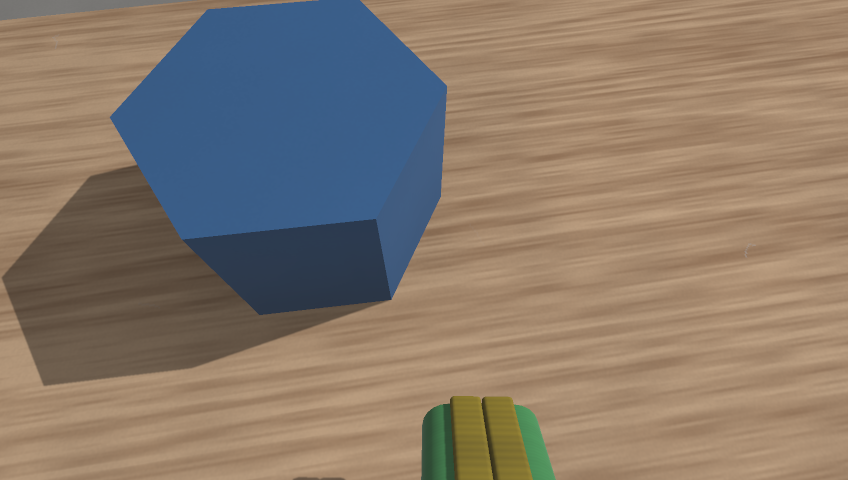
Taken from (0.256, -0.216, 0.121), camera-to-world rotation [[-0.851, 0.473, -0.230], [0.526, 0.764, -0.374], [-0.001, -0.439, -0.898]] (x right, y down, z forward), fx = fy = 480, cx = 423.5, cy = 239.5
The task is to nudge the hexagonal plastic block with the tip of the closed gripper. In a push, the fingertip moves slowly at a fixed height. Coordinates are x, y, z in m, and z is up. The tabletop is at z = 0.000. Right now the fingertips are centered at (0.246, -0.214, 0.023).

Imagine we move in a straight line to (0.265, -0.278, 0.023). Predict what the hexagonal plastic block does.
It slides, and turns clockwise by about 25° (seen from above).

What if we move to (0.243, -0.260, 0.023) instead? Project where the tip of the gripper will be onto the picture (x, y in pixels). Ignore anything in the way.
(371, 254)

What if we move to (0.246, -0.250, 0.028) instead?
(381, 288)

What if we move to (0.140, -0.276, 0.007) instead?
(636, 77)

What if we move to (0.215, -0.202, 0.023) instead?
(644, 415)
